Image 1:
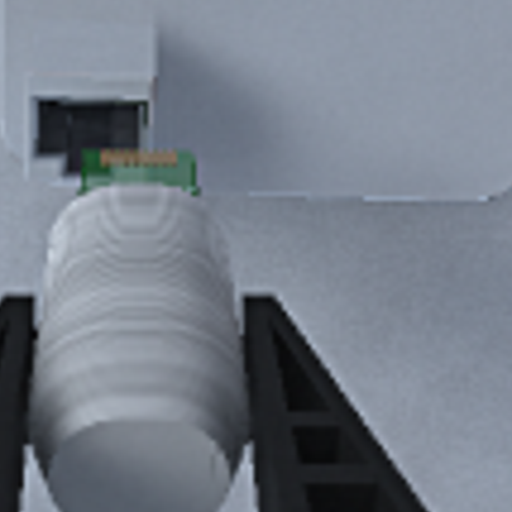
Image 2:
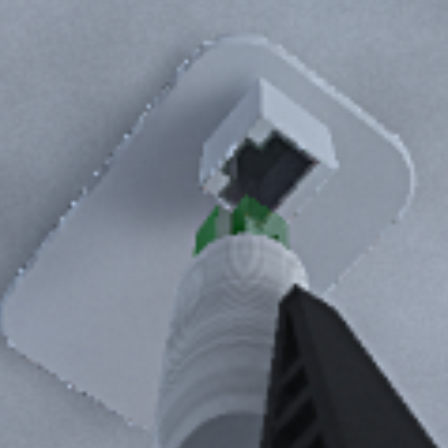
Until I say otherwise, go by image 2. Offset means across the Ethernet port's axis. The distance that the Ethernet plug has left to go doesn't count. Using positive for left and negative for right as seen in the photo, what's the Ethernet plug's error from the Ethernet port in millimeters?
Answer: +3.7 mm

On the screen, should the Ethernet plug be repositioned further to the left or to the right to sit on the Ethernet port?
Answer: It should be repositioned further to the right.

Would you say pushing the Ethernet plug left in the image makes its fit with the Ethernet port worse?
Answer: Yes

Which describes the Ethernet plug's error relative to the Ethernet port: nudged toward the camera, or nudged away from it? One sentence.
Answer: It's nudged away from the camera.
